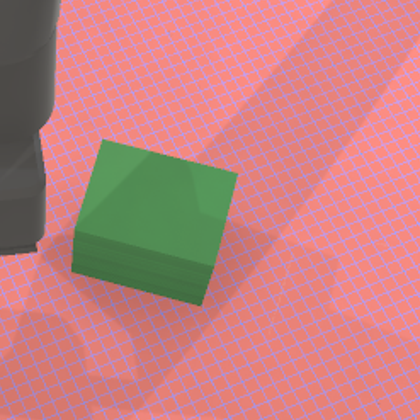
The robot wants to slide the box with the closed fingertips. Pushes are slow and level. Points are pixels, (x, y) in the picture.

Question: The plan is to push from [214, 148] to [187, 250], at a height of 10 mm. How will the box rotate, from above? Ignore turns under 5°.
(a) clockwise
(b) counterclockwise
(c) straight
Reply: a
